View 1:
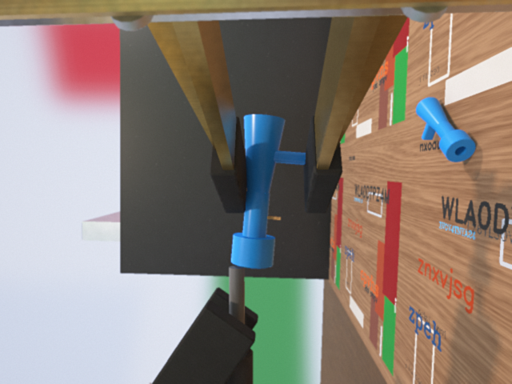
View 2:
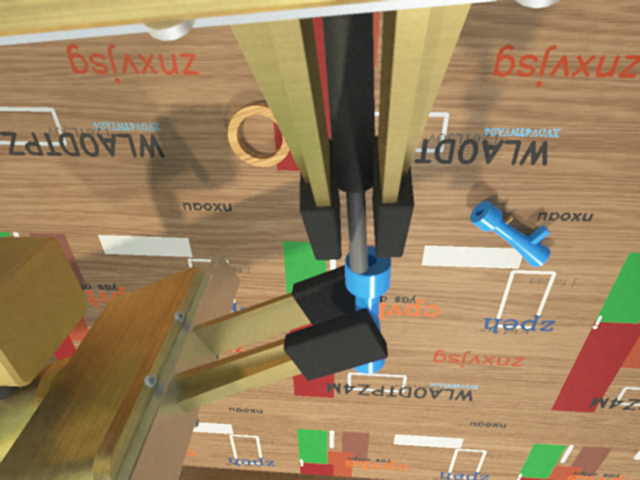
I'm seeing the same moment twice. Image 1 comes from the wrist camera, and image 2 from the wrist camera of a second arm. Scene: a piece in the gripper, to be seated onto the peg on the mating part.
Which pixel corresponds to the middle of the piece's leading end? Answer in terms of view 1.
(251, 263)

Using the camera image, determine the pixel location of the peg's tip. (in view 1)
(236, 267)

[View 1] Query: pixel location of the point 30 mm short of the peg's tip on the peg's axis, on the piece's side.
(236, 180)

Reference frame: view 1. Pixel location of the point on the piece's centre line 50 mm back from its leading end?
(264, 121)

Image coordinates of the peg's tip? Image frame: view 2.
(359, 268)

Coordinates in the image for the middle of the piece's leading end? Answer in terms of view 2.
(368, 260)

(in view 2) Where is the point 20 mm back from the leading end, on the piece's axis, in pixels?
(367, 303)

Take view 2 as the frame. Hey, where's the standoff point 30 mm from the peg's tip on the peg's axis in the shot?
(362, 337)

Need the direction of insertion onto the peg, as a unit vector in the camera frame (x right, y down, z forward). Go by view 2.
[-0.09, -0.83, -0.55]

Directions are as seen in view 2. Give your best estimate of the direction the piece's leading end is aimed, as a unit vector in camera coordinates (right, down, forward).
[-0.06, -0.78, -0.63]

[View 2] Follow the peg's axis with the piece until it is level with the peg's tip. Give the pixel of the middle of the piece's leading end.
(368, 258)

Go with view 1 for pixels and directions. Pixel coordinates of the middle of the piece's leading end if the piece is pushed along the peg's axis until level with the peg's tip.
(252, 265)

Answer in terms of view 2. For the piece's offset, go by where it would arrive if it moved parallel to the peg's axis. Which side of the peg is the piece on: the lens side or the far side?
the far side

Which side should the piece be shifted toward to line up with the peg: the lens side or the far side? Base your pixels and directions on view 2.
the lens side

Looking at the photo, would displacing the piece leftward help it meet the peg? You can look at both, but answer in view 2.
Yes

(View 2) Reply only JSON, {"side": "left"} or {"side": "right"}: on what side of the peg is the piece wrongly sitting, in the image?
{"side": "right"}

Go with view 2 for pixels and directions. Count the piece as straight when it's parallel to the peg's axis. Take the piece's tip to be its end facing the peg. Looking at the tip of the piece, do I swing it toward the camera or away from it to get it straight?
Away

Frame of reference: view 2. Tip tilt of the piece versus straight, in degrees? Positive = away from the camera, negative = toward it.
-5°
